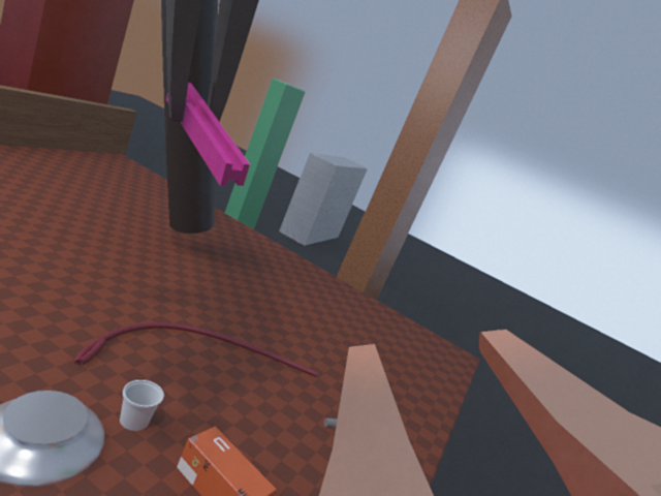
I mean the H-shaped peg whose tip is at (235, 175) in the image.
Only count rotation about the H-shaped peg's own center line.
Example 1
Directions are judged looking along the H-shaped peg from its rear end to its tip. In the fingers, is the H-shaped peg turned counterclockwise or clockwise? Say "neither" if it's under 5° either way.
neither

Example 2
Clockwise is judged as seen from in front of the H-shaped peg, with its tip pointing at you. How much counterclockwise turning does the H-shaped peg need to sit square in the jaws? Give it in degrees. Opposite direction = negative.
-1.0
